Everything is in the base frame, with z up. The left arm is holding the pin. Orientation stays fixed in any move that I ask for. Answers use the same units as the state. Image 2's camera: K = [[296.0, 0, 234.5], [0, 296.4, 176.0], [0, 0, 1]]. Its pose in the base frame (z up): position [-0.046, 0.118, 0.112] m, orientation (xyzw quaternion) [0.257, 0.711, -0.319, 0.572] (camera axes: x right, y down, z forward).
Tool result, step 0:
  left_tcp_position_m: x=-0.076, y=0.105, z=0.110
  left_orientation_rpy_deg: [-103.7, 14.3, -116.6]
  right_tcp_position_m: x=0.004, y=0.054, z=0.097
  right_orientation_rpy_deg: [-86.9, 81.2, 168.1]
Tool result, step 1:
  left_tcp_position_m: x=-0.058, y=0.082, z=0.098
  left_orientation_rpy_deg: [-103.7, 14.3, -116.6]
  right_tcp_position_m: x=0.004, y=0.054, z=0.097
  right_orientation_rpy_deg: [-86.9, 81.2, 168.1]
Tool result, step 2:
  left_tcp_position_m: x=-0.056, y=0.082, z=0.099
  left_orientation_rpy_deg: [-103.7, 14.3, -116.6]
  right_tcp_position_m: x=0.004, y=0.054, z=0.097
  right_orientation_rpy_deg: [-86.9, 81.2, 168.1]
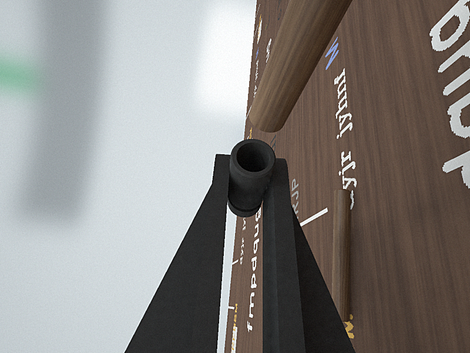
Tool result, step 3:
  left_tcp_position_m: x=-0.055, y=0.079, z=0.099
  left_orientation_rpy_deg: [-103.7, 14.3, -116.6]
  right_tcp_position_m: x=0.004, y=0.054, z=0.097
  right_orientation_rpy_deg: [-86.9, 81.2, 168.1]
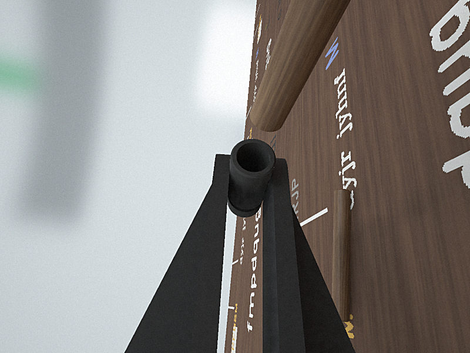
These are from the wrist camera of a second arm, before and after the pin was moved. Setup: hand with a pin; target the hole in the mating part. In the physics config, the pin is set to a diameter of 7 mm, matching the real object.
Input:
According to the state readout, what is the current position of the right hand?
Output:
x=0.004, y=0.054, z=0.097
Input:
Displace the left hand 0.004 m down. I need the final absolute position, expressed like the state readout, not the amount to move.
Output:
x=-0.055, y=0.079, z=0.095
